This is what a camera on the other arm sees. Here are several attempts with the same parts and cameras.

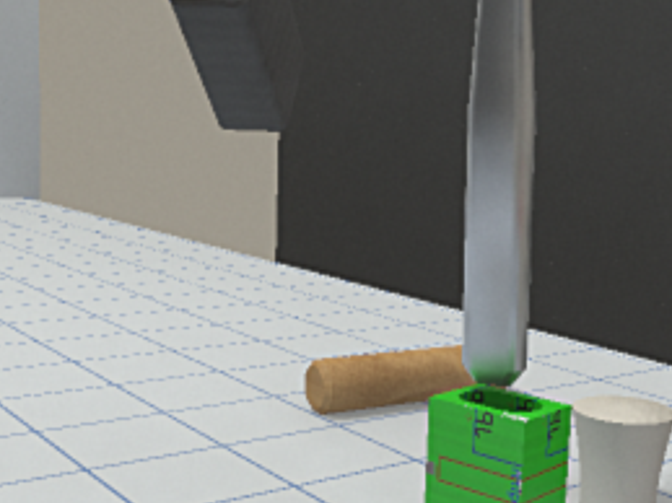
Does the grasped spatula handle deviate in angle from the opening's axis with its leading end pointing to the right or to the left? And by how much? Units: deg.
right, 1 degree

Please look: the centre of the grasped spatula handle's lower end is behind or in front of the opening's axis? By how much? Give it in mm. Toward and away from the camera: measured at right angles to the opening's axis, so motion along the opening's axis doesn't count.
behind, 7 mm

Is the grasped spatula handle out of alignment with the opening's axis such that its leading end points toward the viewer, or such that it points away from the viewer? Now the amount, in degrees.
away, 1 degree

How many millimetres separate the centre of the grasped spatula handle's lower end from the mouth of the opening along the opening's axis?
2 mm

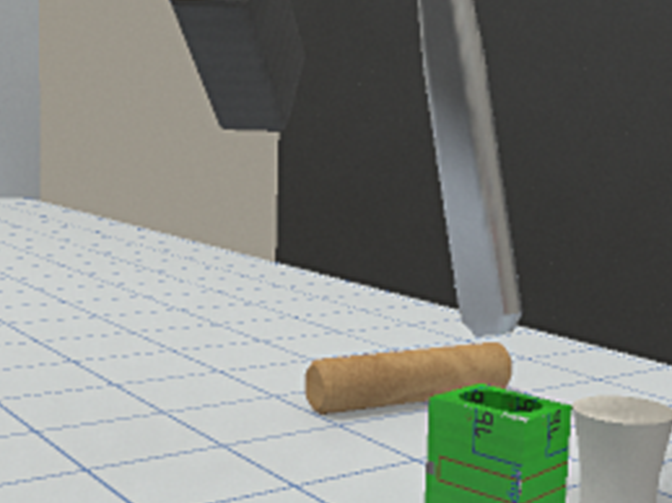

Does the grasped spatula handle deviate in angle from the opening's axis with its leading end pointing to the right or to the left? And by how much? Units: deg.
right, 11 degrees

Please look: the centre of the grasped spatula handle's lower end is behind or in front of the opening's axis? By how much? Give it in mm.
in front, 1 mm

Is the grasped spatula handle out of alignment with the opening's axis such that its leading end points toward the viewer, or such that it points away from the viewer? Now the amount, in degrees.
toward, 8 degrees

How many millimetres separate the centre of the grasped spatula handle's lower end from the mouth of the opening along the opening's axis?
15 mm

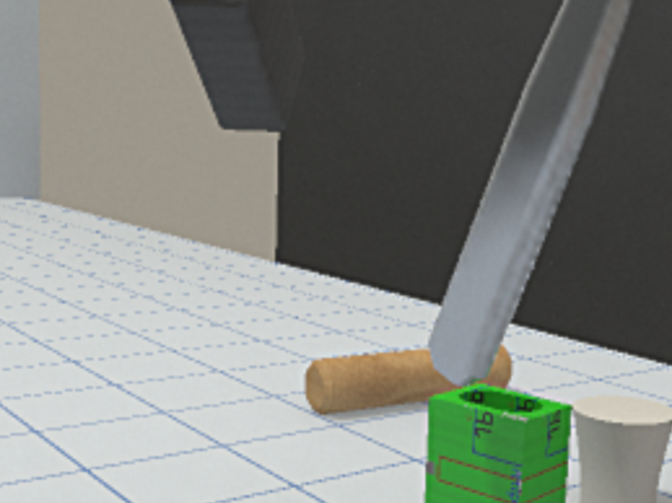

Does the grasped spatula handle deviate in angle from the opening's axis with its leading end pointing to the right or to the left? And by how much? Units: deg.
left, 17 degrees

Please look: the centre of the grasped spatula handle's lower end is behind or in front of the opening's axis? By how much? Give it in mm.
in front, 16 mm

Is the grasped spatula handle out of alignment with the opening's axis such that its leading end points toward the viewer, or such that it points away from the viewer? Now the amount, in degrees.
away, 13 degrees

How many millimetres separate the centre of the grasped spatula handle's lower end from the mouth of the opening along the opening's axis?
9 mm

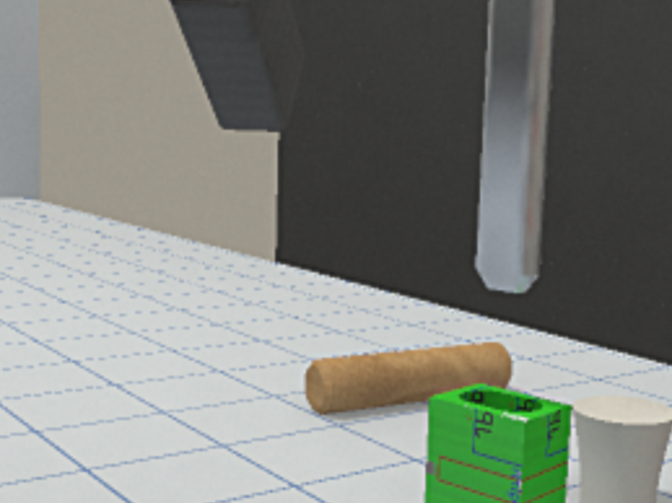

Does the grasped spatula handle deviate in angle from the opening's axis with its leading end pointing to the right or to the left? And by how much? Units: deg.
0 degrees

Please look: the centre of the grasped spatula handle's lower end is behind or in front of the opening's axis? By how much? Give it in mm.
0 mm

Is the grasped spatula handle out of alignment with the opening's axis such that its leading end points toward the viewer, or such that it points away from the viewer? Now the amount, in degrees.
0 degrees

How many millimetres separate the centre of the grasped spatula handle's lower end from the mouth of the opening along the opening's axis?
25 mm

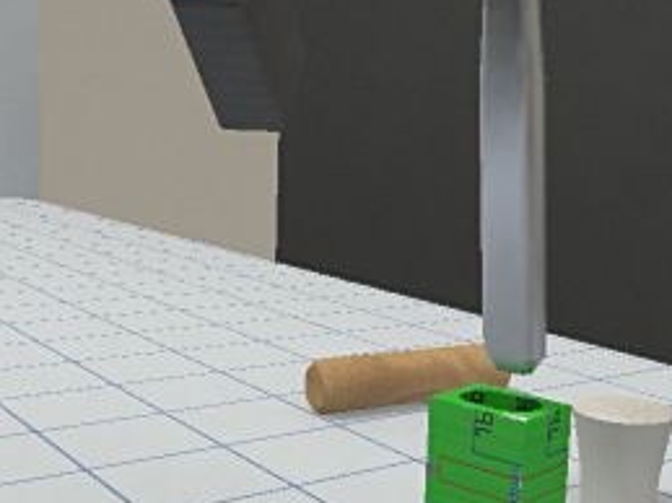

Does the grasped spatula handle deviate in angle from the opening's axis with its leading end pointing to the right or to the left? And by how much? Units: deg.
right, 4 degrees

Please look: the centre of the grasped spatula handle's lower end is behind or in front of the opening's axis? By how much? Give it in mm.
in front, 2 mm

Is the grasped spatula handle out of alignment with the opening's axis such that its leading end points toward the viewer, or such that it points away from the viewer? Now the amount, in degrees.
away, 5 degrees

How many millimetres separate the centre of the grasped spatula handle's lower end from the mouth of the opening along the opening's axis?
8 mm

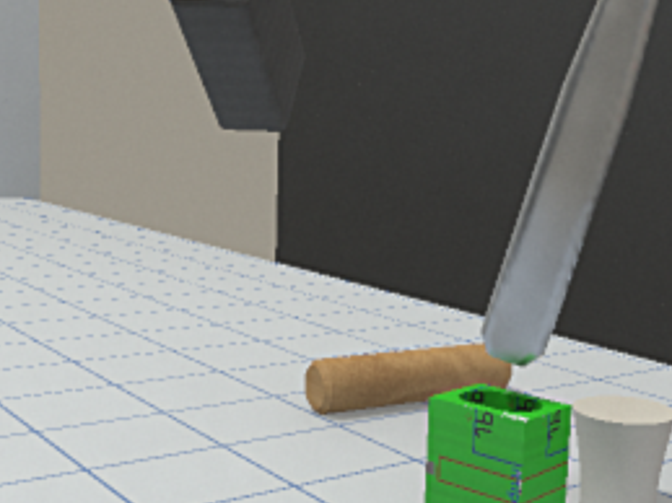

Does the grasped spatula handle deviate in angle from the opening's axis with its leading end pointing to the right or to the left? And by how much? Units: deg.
left, 15 degrees

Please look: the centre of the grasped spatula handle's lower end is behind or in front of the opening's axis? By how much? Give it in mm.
behind, 3 mm

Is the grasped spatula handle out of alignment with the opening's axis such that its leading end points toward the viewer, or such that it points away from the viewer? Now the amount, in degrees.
0 degrees

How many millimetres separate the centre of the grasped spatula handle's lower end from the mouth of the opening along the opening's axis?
8 mm

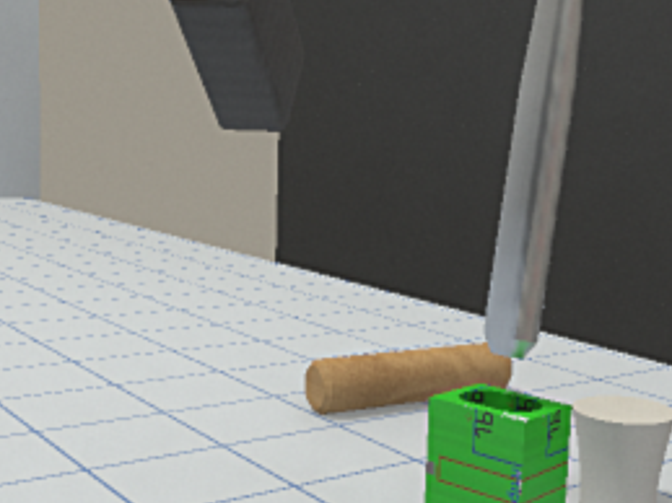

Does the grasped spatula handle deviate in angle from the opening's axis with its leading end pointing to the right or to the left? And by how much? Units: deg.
left, 5 degrees

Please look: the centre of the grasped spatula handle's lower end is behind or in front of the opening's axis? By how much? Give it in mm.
behind, 1 mm

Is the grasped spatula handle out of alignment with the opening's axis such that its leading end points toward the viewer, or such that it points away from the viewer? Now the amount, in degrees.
toward, 9 degrees

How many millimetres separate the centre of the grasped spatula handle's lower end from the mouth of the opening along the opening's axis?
10 mm
